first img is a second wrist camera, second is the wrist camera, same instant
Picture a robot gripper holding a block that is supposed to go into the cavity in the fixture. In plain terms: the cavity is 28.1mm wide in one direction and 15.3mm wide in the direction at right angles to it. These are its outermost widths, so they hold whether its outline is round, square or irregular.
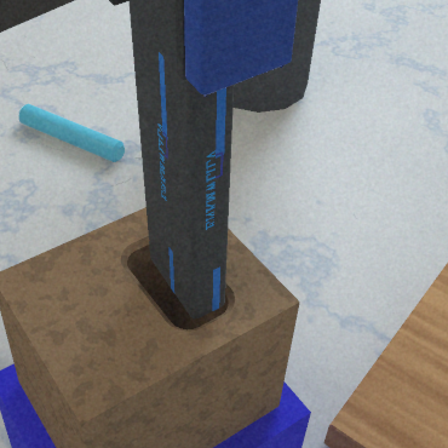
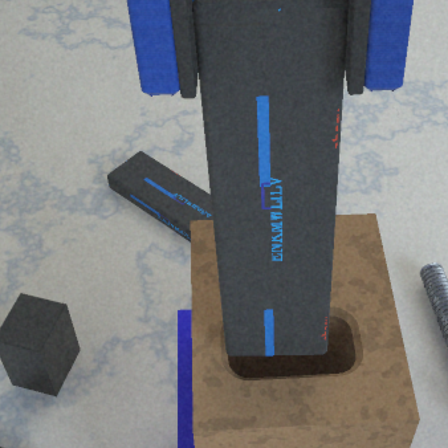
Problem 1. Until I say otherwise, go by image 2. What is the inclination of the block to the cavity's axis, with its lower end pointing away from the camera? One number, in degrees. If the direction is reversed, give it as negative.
-3
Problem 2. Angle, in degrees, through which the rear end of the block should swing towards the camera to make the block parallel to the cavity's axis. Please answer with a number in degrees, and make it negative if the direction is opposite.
3
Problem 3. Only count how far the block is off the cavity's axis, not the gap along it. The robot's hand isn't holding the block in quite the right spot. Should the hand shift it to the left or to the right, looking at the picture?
It should shift it to the right.
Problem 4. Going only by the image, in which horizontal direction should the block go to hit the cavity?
Rightward
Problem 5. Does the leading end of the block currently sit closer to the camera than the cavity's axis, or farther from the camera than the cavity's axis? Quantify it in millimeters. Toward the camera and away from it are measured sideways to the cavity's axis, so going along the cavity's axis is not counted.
Closer, 1.1 mm
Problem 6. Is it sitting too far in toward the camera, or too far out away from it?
Too far in toward the camera
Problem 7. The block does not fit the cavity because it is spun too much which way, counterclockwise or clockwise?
clockwise
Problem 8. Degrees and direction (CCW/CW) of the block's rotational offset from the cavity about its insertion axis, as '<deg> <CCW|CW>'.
4 CW
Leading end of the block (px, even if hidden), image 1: [186, 280]
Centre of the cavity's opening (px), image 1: [176, 277]
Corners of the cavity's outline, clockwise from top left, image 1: [119, 253], [171, 229], [236, 302], [182, 332]
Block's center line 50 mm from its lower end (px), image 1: [182, 121]
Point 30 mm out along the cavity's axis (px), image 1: [177, 186]
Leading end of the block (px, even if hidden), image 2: [276, 340]
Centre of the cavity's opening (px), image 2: [291, 342]
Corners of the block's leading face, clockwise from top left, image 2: [230, 327], [322, 326], [323, 353], [229, 355]
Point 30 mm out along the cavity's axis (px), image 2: [298, 256]
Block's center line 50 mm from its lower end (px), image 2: [273, 165]
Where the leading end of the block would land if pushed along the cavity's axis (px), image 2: [276, 345]
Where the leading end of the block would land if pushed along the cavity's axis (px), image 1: [186, 285]
